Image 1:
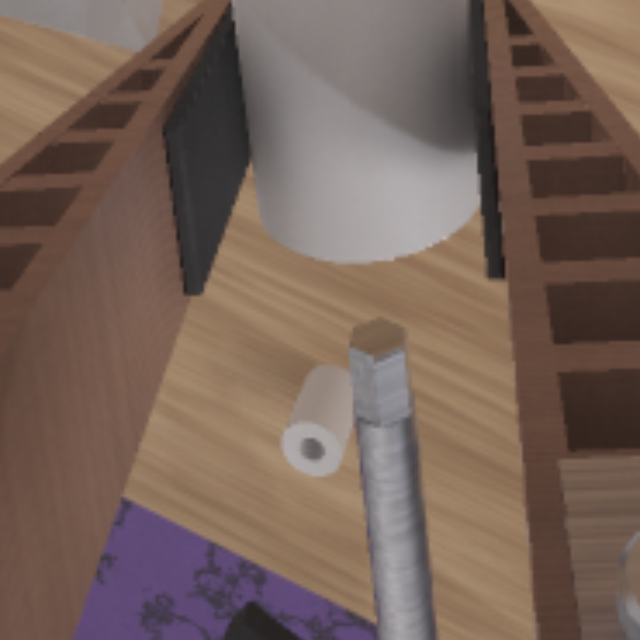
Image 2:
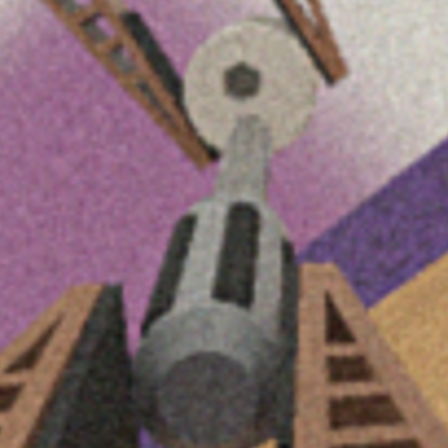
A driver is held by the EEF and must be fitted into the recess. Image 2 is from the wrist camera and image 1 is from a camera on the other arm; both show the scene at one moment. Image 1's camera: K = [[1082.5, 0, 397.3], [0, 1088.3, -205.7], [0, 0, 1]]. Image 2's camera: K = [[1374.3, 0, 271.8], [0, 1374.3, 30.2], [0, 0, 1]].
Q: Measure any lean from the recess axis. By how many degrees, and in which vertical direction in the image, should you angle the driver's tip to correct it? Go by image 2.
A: 4° down
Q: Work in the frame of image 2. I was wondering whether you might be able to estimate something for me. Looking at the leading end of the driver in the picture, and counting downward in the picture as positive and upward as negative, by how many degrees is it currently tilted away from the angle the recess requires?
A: -4°
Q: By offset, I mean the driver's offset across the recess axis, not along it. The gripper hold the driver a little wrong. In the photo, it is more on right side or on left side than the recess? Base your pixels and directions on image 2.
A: Right side
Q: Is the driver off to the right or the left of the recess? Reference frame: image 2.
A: It's off to the right.
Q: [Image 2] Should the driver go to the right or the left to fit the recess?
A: It should go to the left.
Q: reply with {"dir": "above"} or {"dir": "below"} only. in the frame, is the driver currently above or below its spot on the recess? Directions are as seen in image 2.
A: {"dir": "below"}
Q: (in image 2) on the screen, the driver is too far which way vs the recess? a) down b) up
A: a
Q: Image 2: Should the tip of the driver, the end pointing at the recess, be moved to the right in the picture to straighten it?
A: Yes
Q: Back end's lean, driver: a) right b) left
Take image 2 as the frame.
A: a
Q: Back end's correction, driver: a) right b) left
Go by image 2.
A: b
